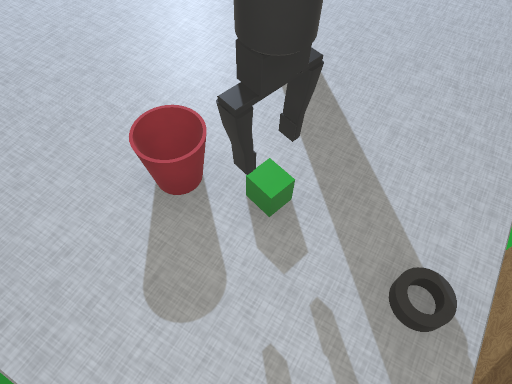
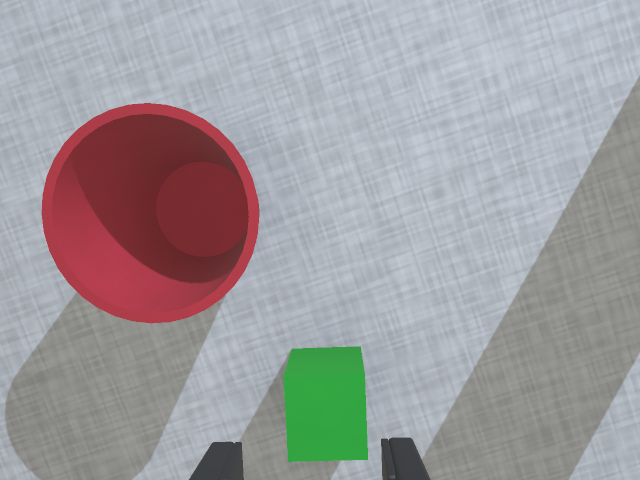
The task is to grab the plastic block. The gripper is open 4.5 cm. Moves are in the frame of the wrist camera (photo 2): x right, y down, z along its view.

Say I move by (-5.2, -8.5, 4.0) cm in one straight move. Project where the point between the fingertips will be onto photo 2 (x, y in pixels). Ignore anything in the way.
(185, 210)

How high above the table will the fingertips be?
3.6 cm

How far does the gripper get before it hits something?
About 4.9 cm
